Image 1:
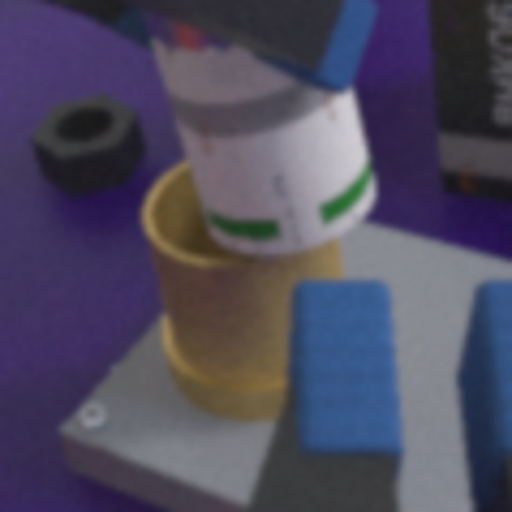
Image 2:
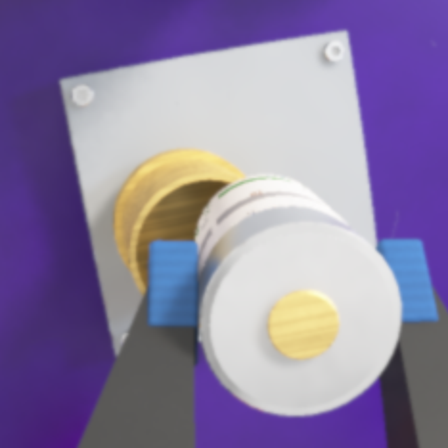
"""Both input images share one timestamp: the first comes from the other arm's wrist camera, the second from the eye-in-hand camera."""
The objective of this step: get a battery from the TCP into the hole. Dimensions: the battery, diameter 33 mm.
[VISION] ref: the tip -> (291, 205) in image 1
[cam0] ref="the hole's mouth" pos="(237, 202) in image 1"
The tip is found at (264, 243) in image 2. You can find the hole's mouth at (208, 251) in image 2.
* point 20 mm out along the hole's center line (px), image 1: (222, 121)
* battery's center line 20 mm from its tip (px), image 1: (267, 118)
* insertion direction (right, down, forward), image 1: [0.15, 0.78, 0.60]
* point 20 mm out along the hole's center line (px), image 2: (224, 273)
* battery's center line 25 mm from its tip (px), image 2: (276, 269)
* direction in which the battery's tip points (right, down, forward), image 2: [0.00, -0.14, 0.99]
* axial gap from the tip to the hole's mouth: 3.1 mm
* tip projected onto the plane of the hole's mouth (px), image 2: (261, 240)
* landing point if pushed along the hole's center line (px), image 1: (293, 217)
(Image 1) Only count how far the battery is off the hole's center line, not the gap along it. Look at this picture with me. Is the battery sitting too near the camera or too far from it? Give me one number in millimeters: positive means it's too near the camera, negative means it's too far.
+8.0 mm
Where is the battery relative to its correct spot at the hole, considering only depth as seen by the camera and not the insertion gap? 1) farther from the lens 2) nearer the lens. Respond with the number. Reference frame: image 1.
2
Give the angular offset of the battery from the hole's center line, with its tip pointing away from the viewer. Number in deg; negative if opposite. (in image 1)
-6
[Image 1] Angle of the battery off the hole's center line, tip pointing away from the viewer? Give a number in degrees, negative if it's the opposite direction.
-6
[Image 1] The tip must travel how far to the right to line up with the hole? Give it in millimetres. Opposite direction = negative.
-10.3
